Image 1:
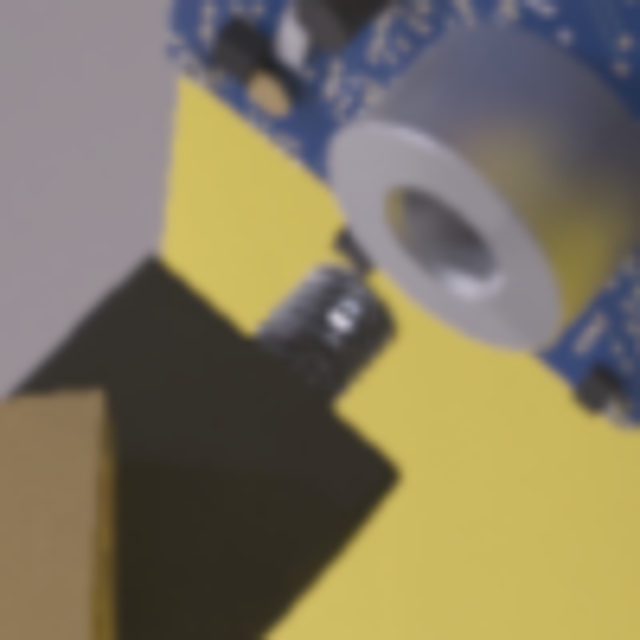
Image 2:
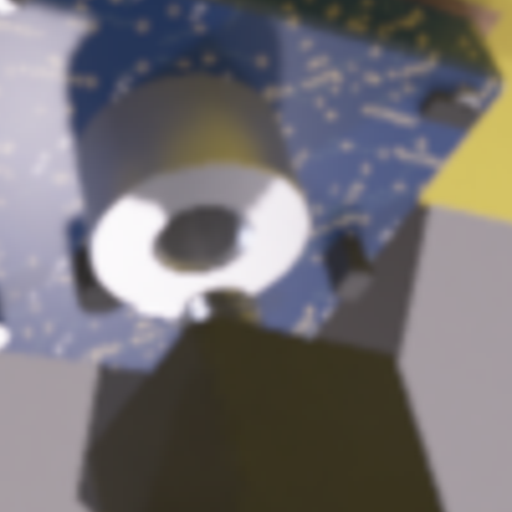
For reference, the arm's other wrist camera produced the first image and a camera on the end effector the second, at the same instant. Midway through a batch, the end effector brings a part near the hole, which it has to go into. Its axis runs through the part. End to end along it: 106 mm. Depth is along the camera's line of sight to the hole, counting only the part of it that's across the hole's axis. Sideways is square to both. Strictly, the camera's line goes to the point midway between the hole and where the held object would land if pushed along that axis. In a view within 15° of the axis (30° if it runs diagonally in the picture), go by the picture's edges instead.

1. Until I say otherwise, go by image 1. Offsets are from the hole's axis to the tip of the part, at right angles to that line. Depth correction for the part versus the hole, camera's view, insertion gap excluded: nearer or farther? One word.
nearer
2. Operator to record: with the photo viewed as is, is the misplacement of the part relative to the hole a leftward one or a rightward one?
Leftward
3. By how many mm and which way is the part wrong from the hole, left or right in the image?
2 mm left
